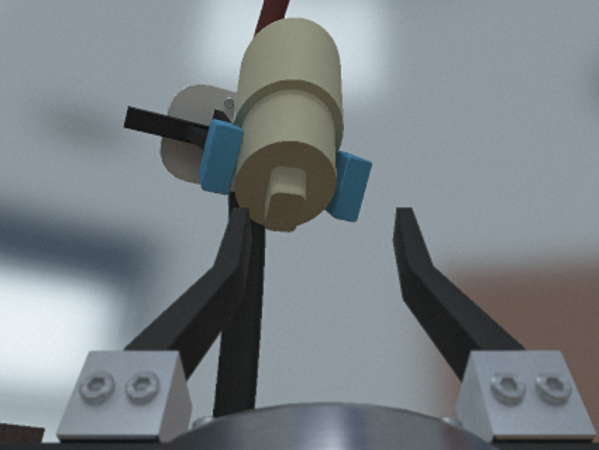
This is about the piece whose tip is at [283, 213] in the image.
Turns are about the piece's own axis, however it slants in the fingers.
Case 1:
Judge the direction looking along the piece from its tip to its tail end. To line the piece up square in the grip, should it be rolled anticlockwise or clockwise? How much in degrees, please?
9.7° clockwise
